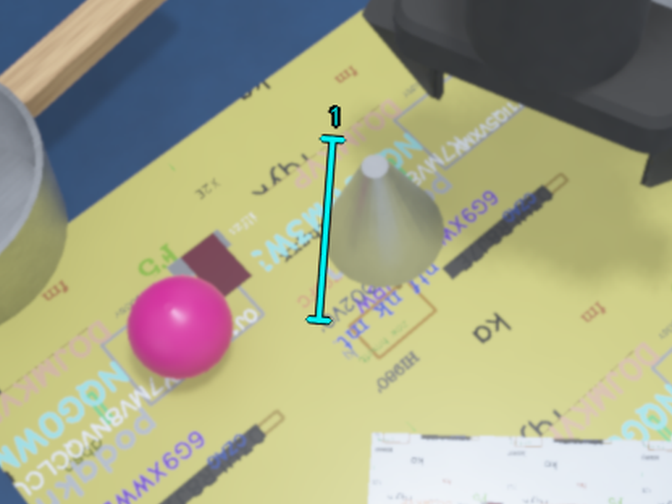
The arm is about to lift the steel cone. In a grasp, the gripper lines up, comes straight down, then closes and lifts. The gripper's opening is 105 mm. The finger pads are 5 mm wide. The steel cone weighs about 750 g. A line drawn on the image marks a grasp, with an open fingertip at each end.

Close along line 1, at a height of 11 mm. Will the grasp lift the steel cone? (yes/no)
no
